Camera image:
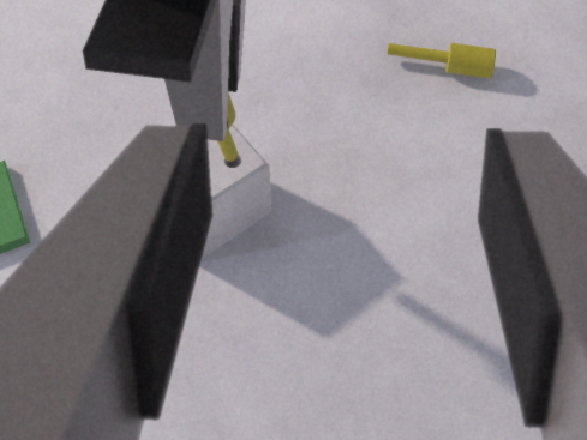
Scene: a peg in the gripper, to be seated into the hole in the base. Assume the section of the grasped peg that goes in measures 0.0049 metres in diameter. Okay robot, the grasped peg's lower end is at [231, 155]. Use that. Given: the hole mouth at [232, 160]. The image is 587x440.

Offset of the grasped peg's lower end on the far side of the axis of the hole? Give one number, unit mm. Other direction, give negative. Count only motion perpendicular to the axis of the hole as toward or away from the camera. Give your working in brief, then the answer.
Leading end at [231, 155], hole at [232, 160]
Gap along the axis ≈ 6.4 mm
Pushed straight in, it lands at [232, 165]
Its miss has a component of 4.6 px nearer to the camera
Scale that way ≈ 2.47 px/mm
Offset = 4.6 / 2.47 = 1.9 mm
Answer: -1.9

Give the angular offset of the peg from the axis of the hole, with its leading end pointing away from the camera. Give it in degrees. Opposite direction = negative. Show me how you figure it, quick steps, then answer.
Leading end at [231, 155]
10 mm back along its center line: [225, 141]
If it were straight, that would be at [229, 138]
The difference has a component of 1.9 px nearer to the camera
At about 2.55 px/mm, that's 1.9 / 2.55 = 0.7 mm
Its rear end leans asin(0.7 / 10) = 4° that way, so its leading end points further from the camera
Answer: +4

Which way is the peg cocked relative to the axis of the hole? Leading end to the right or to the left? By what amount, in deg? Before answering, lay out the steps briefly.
Leading end at [231, 155]
10 mm back along its center line: [225, 141]
If it were straight, that would be at [229, 138]
The difference has a component of 4.0 px to the left
At about 3.11 px/mm, that's 4.0 / 3.11 = 1.3 mm
Its rear end leans asin(1.3 / 10) = 7° that way, so its leading end points to the right
Answer: right, 7°

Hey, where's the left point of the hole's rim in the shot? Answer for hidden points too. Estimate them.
[224, 161]

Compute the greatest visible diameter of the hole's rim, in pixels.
18 px

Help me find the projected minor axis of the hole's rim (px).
15 px

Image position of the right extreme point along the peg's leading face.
[238, 153]

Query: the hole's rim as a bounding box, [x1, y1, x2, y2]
[224, 153, 241, 168]

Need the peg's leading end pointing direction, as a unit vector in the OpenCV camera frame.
[0.08, 0.50, 0.86]

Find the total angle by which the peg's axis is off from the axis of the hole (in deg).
9°
